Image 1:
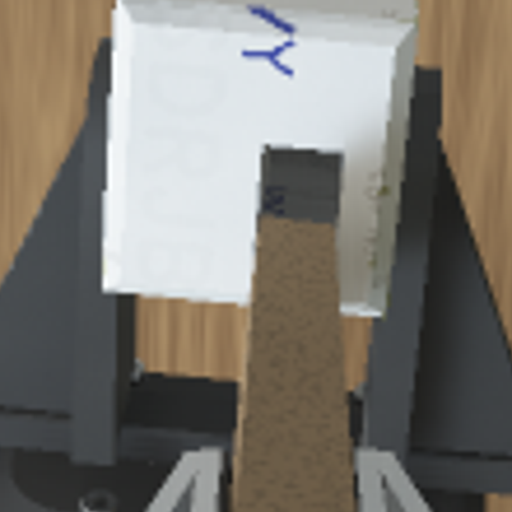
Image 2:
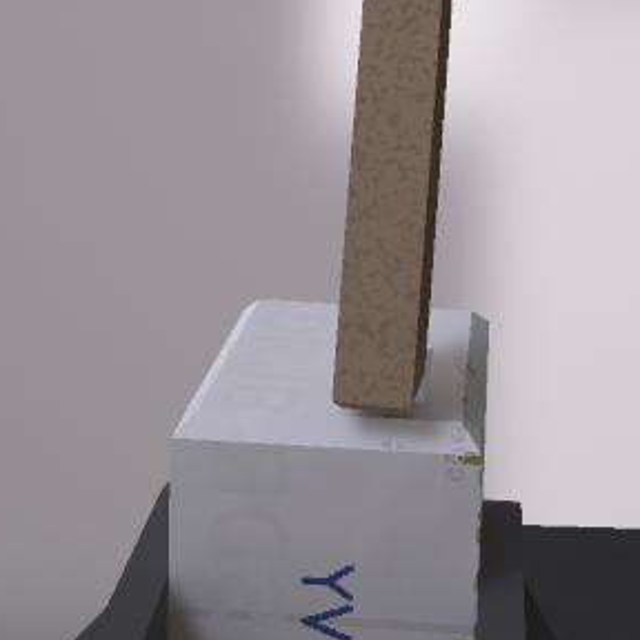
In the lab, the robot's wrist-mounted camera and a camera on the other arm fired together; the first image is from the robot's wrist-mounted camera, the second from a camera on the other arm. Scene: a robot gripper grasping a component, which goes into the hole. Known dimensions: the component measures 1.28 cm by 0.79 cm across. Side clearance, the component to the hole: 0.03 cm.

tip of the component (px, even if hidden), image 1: x=289, y=275
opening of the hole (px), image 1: x=298, y=208
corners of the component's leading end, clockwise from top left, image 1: x=267, y=222, x=324, y=230, x=311, y=328, x=254, y=321
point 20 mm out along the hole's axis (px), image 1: x=288, y=287
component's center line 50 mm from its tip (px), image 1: x=286, y=448
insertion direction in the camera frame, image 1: [0.05, -0.36, 0.93]
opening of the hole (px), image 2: x=390, y=371
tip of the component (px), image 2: x=380, y=394
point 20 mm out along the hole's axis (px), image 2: x=395, y=194
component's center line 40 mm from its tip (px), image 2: x=409, y=9
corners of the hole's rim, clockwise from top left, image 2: x=358, y=344, x=433, y=348, x=424, y=402, x=342, y=397
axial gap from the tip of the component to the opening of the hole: 1 mm
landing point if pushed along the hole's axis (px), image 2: x=379, y=403
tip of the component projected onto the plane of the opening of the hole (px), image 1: x=289, y=272

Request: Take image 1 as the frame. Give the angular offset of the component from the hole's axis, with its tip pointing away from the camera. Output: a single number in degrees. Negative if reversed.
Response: 8

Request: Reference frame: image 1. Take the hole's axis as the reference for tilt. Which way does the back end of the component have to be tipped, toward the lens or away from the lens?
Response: Away from the lens

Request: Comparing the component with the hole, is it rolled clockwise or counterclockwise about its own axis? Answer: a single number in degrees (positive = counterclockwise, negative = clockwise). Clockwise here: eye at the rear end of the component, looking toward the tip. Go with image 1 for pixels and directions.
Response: -2

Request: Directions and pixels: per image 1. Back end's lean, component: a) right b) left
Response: a

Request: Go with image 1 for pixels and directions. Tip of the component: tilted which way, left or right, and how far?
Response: 2° to the left

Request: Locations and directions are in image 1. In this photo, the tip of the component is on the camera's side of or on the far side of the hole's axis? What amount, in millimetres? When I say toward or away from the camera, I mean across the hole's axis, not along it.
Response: far side, 7 mm

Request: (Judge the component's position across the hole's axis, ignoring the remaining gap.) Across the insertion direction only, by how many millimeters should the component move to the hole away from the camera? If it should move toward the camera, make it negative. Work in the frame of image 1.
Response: -7 mm

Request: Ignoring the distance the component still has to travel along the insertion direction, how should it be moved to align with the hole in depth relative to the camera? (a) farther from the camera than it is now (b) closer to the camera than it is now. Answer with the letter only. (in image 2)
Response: a

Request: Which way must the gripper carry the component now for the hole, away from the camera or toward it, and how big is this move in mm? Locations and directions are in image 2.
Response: Away from the camera, 7 mm.

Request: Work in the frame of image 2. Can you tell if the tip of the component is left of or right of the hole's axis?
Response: left
